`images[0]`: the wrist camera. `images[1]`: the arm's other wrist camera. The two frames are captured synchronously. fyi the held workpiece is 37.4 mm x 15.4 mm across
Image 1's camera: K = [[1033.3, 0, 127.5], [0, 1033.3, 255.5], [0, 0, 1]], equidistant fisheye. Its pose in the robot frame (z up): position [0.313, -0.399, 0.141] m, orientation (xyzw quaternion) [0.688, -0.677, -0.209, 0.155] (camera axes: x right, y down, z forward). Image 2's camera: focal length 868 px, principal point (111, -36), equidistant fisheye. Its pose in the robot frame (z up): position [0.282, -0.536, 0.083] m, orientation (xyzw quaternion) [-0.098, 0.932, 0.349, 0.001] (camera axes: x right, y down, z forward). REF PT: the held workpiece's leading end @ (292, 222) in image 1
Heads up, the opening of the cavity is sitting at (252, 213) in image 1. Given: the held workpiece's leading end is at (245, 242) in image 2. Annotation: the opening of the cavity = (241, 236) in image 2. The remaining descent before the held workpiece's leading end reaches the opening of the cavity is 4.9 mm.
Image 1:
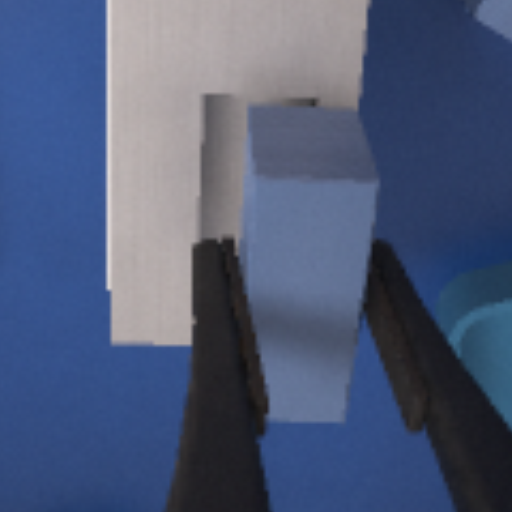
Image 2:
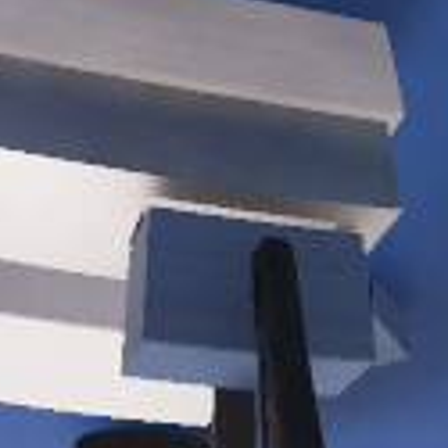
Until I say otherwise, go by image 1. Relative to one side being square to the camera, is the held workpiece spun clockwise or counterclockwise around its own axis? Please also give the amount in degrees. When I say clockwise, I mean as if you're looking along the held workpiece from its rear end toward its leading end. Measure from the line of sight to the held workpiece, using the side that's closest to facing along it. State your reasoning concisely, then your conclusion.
Across its leading end, its midline runs from (244, 220) to (340, 224)
Square to the camera, that would run from (244, 228) to (340, 215)
So it's rolled about 11° clockwise
Answer: clockwise, 11 deg
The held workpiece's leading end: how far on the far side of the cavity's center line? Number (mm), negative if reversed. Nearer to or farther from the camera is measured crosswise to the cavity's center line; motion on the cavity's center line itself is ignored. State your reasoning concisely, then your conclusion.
Image 1: leading end at (292, 222), cavity at (252, 213)
Image 2: leading end at (245, 242), cavity at (241, 236)
Let g be the gap along the axis, d the offset away from image 1's camera, and s the offset to the right in image 1
s ≈ 5.9 mm
In image 1 it looks 1.6 mm out along the axis: 0.46 g + 0.89 d - 0.04 s = 1.6
In image 2 it looks 1.1 mm out along the axis: 0.85 g + 0.09 d - 0.51 s = 1.1
Solving: g = 4.9 mm, d = -0.5 mm
Answer: -0.5
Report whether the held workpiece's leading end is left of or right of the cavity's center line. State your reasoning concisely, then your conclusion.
Leading end at (292, 222), cavity at (252, 213)
Gap along the axis ≈ 4.9 mm
Pushed straight in, it lands at (290, 207)
Its miss has a component of 38.3 px right
Scale that way ≈ 6.5 px/mm
Offset = 38.3 / 6.5 = 5.9 mm
Answer: right
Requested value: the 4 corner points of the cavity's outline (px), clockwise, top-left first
(203, 93), (317, 99), (295, 320), (194, 316)
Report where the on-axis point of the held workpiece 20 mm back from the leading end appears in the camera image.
(301, 293)
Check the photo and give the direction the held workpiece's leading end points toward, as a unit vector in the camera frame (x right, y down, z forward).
[0.08, -0.50, 0.86]
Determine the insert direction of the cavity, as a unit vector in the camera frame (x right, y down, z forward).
[0.08, -0.50, 0.86]
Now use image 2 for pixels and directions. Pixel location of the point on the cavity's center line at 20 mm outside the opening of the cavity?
(243, 336)
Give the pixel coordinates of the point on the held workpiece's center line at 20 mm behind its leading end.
(247, 348)
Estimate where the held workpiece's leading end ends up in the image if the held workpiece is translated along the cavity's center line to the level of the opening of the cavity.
(244, 219)
